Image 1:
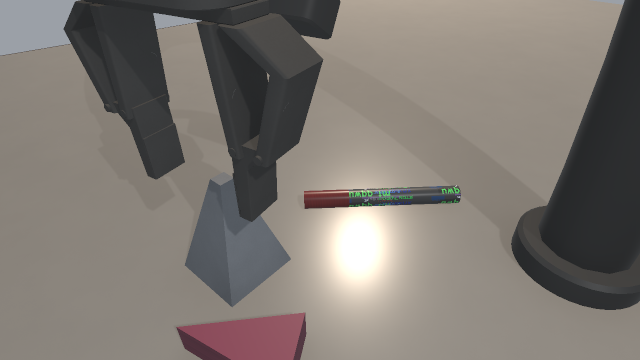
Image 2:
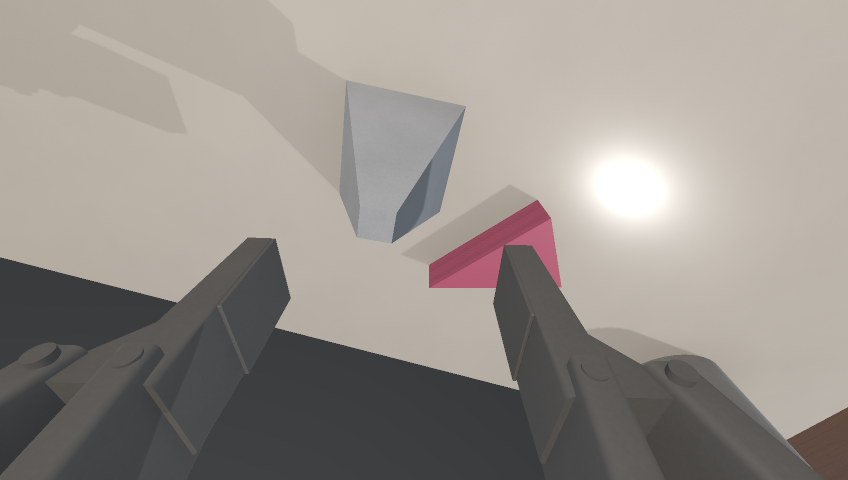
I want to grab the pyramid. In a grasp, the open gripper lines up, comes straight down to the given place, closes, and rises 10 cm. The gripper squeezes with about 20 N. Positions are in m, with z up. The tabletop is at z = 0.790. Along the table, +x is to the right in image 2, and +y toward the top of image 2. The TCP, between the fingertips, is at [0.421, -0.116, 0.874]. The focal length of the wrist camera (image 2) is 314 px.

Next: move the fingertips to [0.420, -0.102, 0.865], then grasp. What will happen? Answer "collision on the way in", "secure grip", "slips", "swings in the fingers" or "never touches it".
secure grip

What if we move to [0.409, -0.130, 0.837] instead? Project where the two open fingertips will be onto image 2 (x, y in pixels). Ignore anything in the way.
[296, 245] and [451, 249]

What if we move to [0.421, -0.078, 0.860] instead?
[271, 135] and [505, 142]
